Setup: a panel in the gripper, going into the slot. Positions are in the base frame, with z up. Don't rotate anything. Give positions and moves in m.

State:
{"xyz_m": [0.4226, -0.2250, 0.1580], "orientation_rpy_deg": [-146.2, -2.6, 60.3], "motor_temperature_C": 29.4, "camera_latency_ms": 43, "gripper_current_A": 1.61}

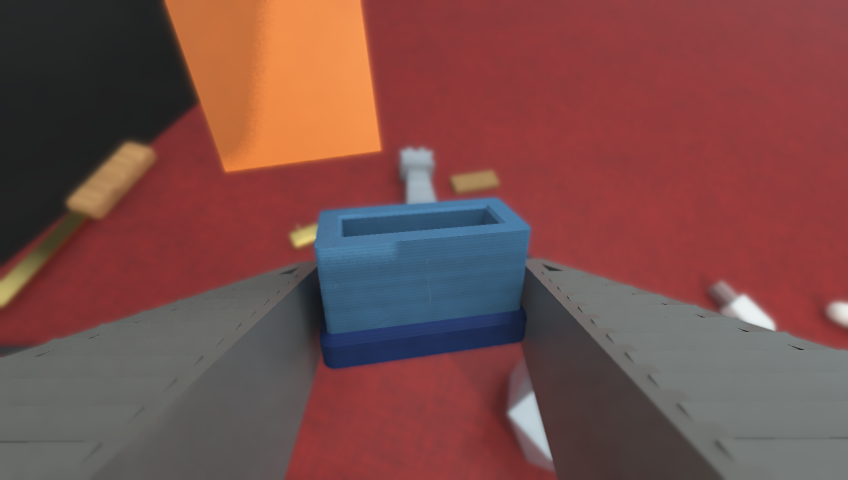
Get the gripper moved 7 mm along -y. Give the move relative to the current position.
[0.0000, -0.0070, 0.0000]
